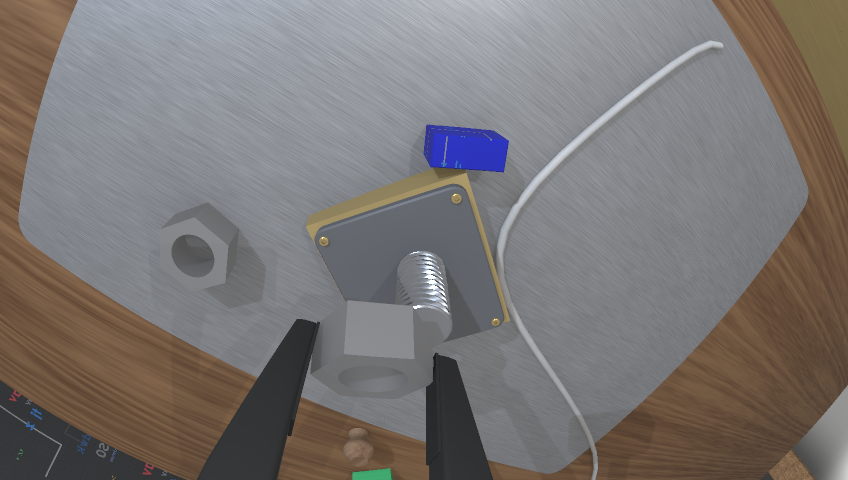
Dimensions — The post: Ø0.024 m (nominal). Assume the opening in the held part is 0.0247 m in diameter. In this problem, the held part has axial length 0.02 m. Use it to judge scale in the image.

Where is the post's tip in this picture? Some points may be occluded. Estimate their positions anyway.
[423, 328]

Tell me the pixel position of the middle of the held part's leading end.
[374, 329]

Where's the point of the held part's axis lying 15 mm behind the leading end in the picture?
[373, 365]

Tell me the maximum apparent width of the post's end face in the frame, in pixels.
54

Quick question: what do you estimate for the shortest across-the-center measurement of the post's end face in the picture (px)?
40

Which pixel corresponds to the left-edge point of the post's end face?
[396, 327]

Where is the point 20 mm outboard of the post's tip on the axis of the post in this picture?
[424, 363]

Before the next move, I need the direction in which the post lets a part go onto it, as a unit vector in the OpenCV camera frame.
[-0.02, -0.47, 0.88]

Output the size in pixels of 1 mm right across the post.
2.5

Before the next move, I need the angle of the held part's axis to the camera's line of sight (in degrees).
61

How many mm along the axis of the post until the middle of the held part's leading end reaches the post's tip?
8.7 mm

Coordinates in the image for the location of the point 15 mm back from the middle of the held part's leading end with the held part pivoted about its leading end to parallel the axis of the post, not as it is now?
[371, 357]

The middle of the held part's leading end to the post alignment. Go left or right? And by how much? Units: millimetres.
19.1 mm right

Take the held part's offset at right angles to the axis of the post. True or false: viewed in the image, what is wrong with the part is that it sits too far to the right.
False

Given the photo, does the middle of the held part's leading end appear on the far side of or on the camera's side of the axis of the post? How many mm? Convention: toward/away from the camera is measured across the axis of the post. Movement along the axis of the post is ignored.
5.8 mm to the camera's side

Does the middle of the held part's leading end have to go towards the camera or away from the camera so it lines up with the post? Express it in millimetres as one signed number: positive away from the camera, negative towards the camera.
5.8

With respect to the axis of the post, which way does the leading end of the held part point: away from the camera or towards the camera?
Towards

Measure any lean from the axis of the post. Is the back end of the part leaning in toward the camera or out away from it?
away

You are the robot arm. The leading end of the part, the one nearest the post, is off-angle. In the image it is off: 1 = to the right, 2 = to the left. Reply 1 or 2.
2

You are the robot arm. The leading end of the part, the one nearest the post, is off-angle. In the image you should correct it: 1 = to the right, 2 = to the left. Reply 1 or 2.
1
